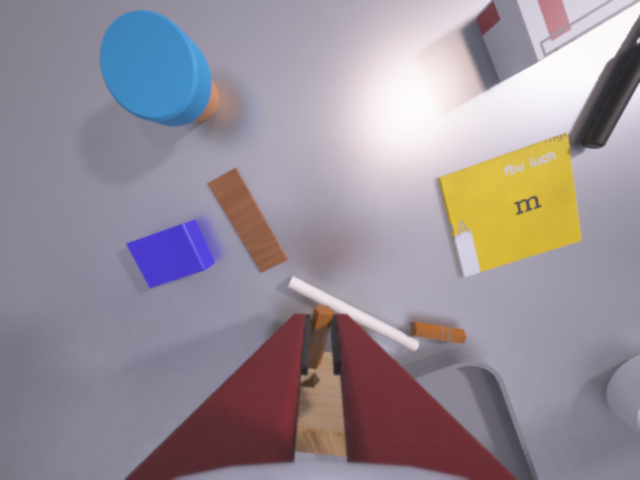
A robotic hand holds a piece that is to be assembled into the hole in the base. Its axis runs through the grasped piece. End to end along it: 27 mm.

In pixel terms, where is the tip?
x=311, y=363
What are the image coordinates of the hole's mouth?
x=308, y=378
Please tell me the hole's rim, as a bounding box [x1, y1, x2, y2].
[297, 371, 318, 386]
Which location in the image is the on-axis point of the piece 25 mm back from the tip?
x=323, y=312
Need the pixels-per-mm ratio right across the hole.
2.3
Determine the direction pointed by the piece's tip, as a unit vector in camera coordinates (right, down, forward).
[-0.21, 0.95, 0.22]
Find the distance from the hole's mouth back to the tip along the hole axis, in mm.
6.7 mm
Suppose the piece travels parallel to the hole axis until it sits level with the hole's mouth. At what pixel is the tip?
x=310, y=376
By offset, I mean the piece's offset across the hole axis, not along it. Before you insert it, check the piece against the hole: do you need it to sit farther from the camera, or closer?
Closer
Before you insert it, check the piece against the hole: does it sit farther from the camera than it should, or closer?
Farther
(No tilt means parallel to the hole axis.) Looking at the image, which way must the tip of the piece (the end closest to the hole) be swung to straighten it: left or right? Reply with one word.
right
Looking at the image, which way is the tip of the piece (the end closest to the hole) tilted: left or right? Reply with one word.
left
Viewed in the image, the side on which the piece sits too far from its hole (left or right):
Right
